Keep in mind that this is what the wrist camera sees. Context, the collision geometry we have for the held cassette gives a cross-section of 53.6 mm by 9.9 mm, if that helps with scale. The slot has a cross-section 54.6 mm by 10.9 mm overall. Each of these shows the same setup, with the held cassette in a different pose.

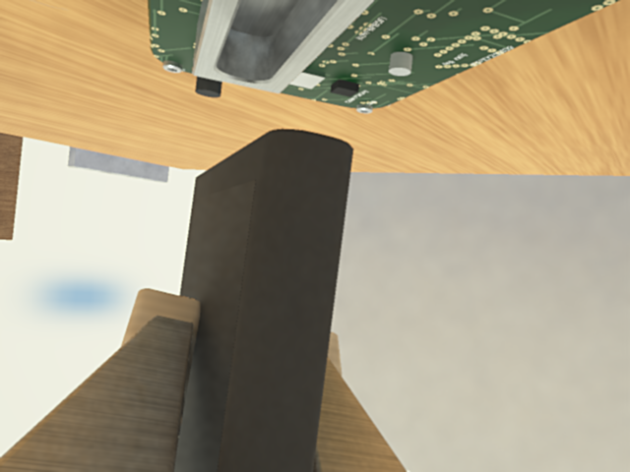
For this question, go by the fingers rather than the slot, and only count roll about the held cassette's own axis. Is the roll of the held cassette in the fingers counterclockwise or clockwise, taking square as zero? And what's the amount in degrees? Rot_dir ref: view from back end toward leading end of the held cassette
Clockwise, 4 degrees

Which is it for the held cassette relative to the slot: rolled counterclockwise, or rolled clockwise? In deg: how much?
Clockwise, 4 degrees

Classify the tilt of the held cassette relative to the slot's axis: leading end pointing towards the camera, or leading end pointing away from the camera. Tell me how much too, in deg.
Away, 3 degrees

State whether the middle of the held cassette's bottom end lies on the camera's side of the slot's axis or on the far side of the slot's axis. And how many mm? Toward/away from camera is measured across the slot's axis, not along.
Far side, 3.9 mm

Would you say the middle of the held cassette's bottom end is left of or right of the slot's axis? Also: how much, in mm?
Left, 0.9 mm

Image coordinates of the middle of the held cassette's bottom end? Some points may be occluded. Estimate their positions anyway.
[251, 166]

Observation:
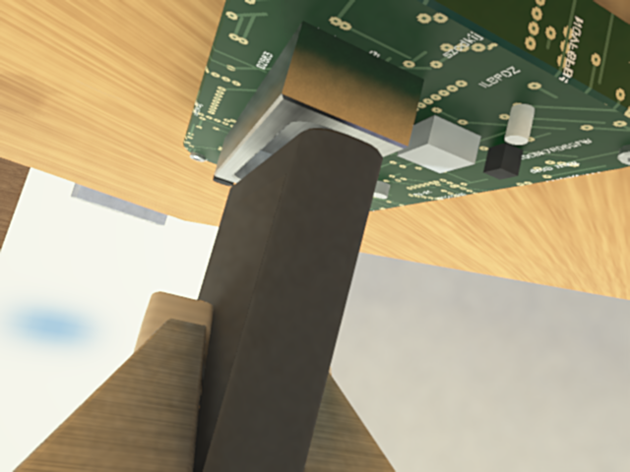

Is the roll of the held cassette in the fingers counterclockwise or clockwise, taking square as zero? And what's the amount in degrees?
0 degrees

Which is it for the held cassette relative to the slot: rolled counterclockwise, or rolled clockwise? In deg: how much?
0 degrees

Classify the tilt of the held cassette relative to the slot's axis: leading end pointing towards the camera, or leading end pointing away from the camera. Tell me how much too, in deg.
0 degrees

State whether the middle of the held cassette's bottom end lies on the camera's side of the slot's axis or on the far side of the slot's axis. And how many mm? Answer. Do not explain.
Camera's side, 15.6 mm

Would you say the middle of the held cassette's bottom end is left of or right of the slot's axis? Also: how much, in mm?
Right, 1.0 mm

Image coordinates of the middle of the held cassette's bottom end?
[284, 176]

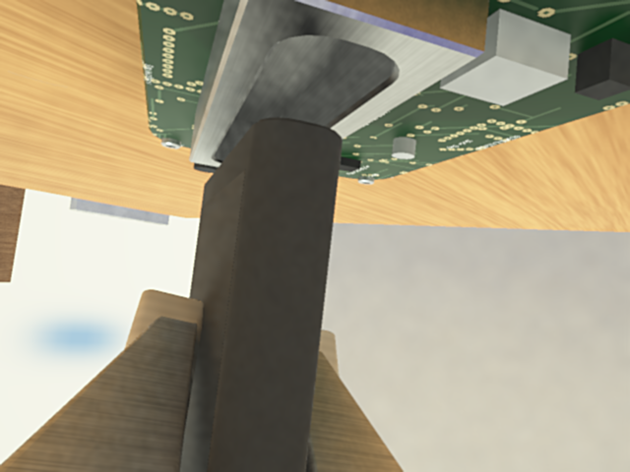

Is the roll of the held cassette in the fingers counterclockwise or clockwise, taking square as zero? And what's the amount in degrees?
0 degrees

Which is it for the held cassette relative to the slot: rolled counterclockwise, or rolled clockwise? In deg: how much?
Clockwise, 1 degree

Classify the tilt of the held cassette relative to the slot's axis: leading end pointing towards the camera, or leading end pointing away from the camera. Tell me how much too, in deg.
0 degrees

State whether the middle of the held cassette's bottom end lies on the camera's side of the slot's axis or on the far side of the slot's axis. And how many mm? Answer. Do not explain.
Far side, 8.8 mm

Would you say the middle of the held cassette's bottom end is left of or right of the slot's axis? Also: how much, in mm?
Left, 2.2 mm

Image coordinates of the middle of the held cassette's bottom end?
[252, 167]

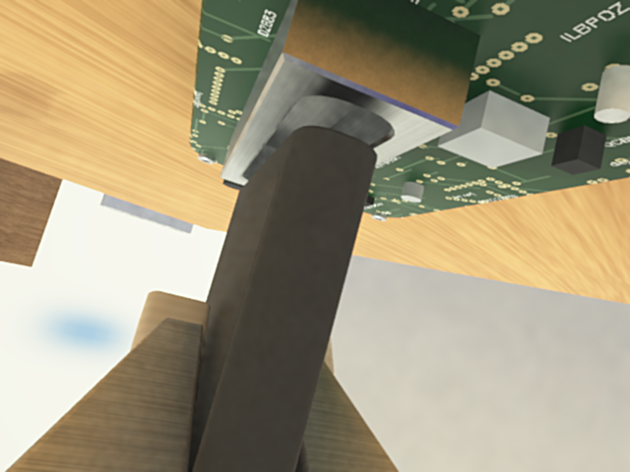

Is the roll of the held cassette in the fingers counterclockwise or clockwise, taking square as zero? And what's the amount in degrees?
Counterclockwise, 3 degrees

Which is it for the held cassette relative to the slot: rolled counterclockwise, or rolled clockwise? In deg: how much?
0 degrees

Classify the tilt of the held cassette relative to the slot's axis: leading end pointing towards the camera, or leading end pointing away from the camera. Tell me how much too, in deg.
0 degrees

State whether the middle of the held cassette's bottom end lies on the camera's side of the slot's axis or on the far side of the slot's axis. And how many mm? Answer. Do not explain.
Far side, 0.2 mm

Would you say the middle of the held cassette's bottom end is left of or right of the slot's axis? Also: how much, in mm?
Left, 0.1 mm

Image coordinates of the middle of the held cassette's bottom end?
[287, 177]

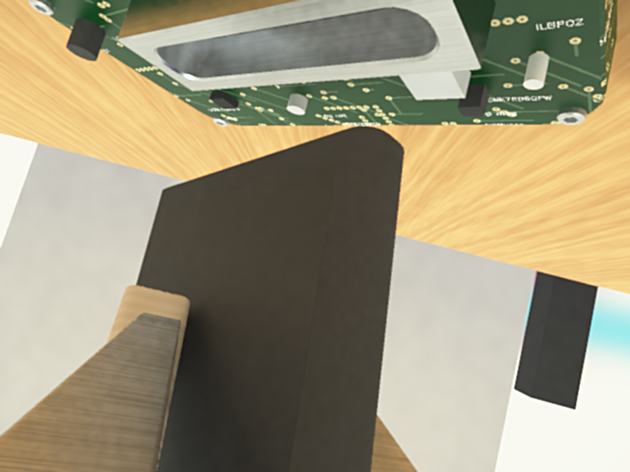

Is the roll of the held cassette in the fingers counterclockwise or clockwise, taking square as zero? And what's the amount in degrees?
Clockwise, 25 degrees

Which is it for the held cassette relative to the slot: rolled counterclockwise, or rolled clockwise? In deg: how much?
Counterclockwise, 11 degrees

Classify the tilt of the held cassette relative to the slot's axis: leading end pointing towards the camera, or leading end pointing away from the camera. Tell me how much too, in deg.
Away, 11 degrees

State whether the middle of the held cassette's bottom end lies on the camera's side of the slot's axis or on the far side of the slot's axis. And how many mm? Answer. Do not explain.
Far side, 4.0 mm

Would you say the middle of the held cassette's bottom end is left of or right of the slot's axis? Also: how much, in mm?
Right, 3.6 mm

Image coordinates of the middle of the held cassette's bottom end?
[259, 175]

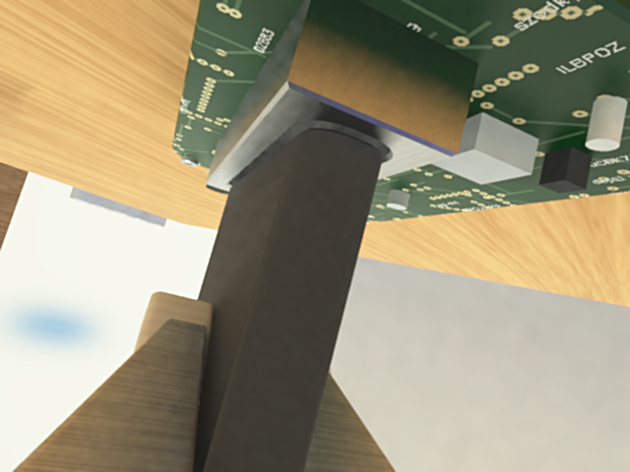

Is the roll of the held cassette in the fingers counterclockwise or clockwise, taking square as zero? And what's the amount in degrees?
0 degrees

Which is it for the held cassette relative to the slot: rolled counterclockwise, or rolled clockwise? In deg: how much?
0 degrees

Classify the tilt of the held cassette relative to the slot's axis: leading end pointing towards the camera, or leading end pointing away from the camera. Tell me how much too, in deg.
0 degrees

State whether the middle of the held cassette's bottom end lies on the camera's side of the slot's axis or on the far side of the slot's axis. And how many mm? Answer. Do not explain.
0.0 mm

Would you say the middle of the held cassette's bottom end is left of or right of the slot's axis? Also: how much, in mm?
0.0 mm

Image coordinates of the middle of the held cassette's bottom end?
[284, 176]

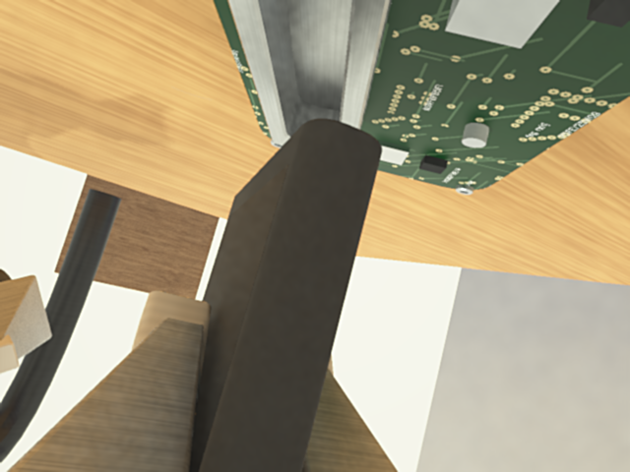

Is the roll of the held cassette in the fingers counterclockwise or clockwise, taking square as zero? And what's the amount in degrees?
Counterclockwise, 1 degree

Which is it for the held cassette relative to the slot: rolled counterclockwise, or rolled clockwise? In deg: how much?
Clockwise, 20 degrees

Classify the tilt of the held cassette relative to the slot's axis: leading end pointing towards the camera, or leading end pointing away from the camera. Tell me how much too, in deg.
Away, 4 degrees

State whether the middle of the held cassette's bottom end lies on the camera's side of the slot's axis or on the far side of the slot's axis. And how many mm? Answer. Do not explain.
Far side, 4.8 mm

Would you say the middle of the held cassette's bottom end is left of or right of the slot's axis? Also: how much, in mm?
Right, 0.8 mm

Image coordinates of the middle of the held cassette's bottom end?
[287, 179]

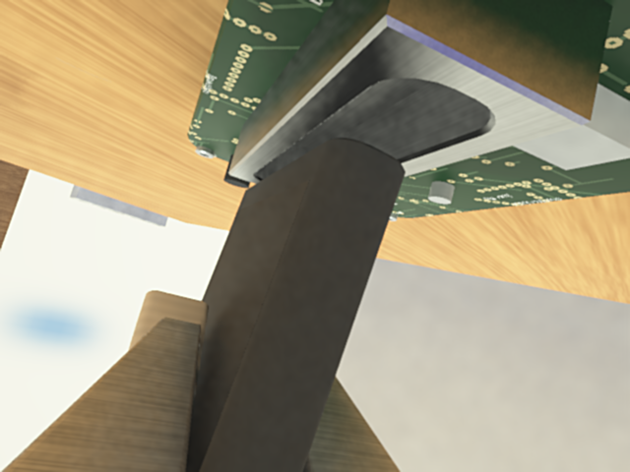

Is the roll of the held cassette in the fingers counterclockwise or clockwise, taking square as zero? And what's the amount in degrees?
0 degrees

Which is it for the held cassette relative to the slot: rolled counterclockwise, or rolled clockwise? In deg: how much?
0 degrees

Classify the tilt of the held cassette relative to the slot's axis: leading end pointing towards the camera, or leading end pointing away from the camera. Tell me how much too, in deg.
Away, 1 degree

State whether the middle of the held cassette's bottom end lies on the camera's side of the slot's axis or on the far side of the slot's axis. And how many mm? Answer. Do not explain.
Far side, 11.4 mm

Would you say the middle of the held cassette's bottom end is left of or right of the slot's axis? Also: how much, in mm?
Left, 3.2 mm

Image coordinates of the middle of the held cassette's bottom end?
[302, 183]
